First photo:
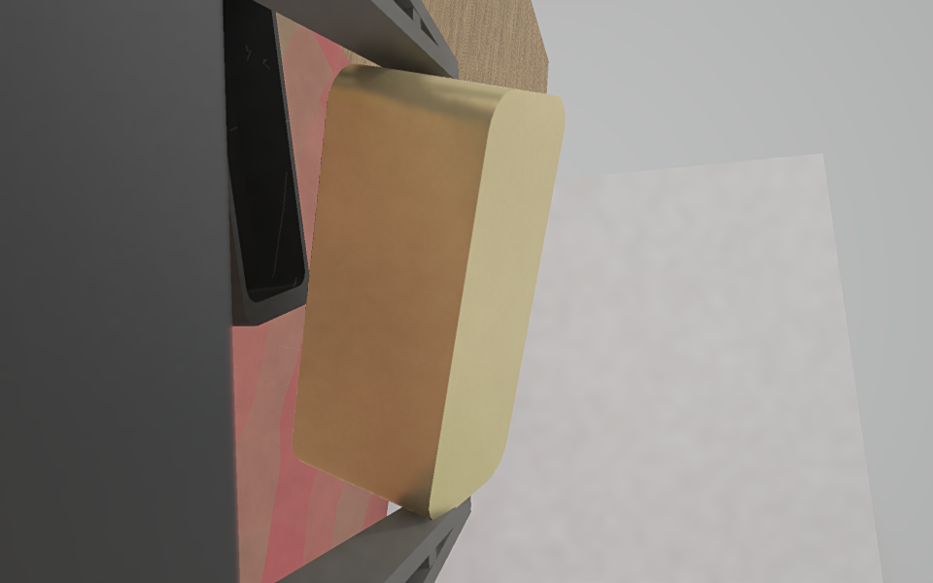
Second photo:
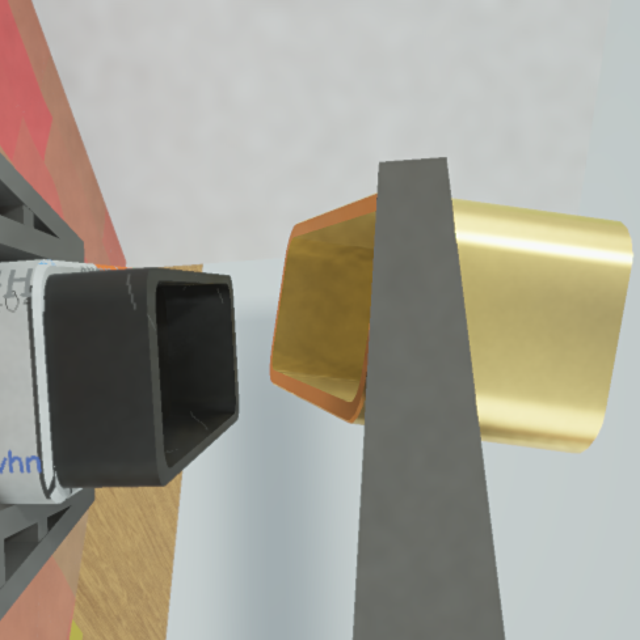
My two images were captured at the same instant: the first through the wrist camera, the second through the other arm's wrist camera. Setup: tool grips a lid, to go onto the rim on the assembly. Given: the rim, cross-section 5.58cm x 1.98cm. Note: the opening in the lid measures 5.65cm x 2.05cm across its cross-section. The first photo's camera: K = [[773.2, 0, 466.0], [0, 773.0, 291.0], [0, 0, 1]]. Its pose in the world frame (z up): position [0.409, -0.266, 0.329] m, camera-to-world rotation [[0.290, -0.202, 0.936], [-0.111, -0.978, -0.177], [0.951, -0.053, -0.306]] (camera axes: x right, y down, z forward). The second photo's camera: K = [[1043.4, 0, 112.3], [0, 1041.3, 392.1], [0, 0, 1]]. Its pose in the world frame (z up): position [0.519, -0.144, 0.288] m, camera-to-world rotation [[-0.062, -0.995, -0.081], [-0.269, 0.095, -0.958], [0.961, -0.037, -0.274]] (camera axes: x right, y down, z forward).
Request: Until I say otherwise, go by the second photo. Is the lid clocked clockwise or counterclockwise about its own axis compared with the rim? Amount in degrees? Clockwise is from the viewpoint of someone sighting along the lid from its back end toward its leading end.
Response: 1° clockwise
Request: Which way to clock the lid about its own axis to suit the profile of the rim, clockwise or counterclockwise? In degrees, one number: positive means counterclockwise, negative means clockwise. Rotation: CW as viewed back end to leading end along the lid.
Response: 1
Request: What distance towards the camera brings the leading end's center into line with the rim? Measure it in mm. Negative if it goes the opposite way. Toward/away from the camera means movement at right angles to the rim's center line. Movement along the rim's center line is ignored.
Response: 22
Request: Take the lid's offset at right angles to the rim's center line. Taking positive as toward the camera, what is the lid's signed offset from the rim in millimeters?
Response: -22 mm
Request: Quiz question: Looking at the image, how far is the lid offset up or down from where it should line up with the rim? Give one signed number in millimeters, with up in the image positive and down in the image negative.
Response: +6 mm
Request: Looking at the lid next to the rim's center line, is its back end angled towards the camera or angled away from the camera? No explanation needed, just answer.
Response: away
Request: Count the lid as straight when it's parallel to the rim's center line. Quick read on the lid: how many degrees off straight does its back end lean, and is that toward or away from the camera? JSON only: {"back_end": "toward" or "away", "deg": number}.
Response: {"back_end": "away", "deg": 15}
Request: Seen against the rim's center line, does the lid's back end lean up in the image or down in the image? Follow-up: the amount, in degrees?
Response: 11° down
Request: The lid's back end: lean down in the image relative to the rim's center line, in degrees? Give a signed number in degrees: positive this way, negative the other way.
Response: 11
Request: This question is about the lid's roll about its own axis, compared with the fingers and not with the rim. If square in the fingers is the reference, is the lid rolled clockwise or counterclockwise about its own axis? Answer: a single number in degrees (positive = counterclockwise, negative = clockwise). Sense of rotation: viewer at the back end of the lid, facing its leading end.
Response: 9
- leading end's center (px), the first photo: [359, 268]
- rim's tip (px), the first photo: [257, 132]
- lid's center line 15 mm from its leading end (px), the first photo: [441, 293]
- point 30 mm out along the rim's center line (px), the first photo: [448, 113]
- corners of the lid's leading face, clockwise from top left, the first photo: [330, 59], [427, 74], [380, 421], [287, 471]
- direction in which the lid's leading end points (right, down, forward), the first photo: [-0.87, -0.26, 0.42]
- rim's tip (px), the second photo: [203, 359]
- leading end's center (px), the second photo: [316, 305]
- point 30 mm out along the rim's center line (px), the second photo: [485, 346]
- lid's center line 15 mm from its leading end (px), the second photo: [430, 320]
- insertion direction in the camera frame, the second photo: [-0.97, 0.04, 0.25]
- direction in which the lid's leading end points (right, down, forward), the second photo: [-0.99, -0.13, -0.02]
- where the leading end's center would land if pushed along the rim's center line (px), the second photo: [228, 310]
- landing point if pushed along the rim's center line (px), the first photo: [294, 271]
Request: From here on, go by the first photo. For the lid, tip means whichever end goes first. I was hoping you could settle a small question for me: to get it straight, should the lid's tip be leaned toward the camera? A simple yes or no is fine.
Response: Yes
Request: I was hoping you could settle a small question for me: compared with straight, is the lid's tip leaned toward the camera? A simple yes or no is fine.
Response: No
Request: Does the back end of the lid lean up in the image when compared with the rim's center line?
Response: no
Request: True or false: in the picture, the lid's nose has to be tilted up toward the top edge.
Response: False
